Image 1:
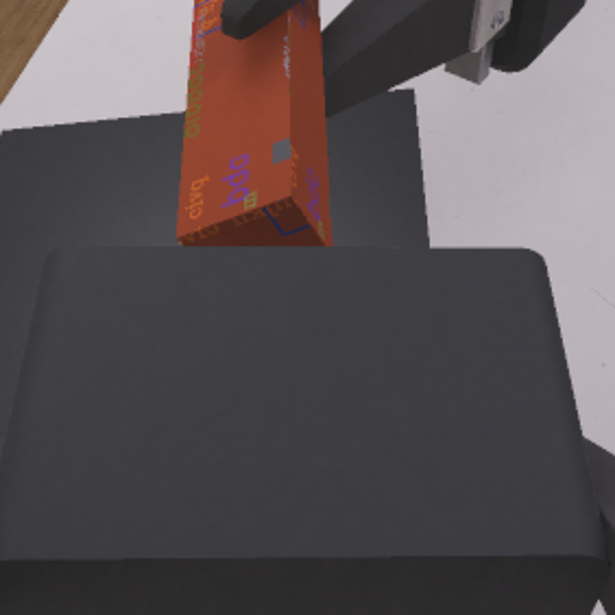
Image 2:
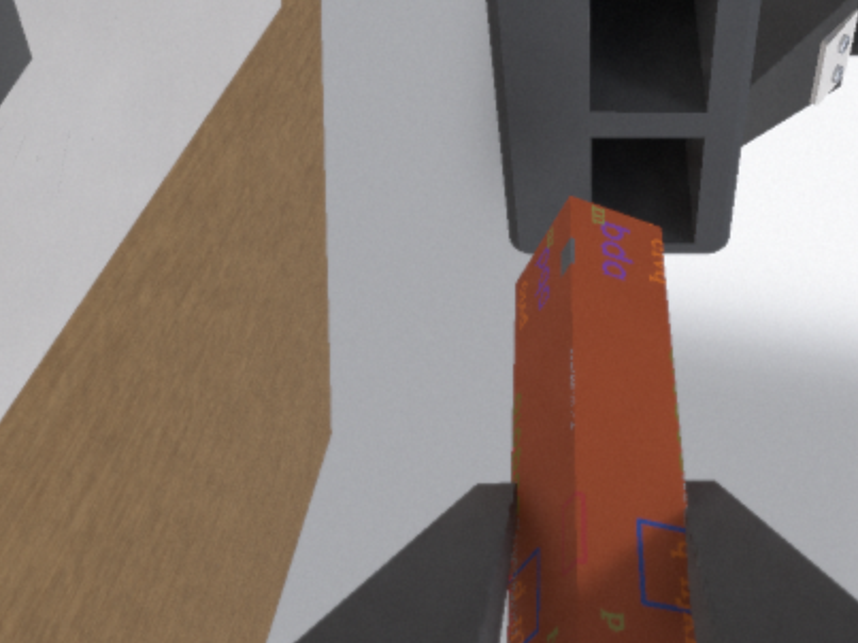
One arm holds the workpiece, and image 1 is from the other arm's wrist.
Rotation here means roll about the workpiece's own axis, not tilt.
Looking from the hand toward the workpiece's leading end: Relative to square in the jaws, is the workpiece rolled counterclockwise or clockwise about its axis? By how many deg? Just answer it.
Clockwise, 26.3°

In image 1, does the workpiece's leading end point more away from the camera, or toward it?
Toward
